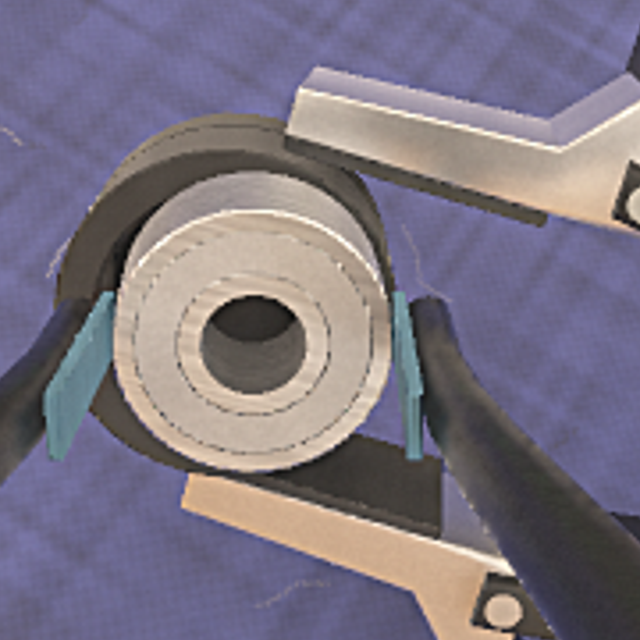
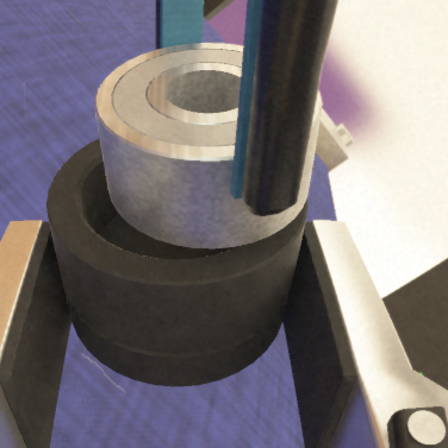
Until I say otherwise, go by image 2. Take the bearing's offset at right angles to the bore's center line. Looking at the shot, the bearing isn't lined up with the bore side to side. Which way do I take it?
Left

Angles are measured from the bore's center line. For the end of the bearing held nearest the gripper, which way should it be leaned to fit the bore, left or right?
right

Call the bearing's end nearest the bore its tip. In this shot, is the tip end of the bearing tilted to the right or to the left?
It's tilted to the right.

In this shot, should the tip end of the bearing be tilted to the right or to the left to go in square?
It should be tilted to the left.

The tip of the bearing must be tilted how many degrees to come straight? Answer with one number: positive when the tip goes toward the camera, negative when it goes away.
+3.4°

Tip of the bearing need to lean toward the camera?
Yes

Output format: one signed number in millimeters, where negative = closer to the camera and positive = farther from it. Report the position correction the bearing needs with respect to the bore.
1.9

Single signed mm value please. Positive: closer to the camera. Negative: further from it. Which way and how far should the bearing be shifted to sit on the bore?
-1.9

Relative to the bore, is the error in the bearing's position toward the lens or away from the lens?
Toward the lens
